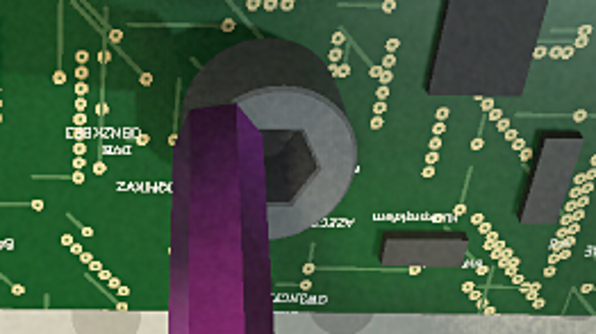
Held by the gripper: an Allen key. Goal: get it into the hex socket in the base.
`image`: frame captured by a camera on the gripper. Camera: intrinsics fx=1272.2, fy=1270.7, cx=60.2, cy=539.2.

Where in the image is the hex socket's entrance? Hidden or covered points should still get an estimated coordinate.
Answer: (272, 168)
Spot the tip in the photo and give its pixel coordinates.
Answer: (217, 138)
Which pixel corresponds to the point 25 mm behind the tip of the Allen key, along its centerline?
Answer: (220, 305)
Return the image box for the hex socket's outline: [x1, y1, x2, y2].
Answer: [229, 131, 316, 204]
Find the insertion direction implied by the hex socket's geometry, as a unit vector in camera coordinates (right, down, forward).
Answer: [0.00, -0.70, 0.71]
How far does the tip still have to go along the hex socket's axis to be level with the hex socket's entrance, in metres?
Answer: 0.003 m
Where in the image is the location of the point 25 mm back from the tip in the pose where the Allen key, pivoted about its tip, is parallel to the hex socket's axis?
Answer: (246, 288)
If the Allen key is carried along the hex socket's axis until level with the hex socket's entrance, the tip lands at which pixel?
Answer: (214, 125)
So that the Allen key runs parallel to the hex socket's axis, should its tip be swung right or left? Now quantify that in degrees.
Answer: left, 5.3°
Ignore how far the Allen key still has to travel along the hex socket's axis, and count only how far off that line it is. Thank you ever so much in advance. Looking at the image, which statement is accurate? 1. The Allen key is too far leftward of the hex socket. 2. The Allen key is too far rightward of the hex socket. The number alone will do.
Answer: 1
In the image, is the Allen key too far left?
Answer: Yes
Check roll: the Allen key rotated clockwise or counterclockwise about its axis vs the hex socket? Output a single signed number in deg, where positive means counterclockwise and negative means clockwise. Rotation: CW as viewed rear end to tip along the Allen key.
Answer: 12.0
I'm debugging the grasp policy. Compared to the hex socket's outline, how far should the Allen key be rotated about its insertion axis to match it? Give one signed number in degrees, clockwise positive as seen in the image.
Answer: 12.0°
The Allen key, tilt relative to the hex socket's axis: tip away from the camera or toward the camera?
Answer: toward
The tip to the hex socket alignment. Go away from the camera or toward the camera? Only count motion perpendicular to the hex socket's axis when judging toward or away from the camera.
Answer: away
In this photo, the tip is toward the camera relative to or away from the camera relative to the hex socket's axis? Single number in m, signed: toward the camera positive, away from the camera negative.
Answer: 0.006
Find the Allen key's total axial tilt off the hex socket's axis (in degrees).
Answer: 5.9°
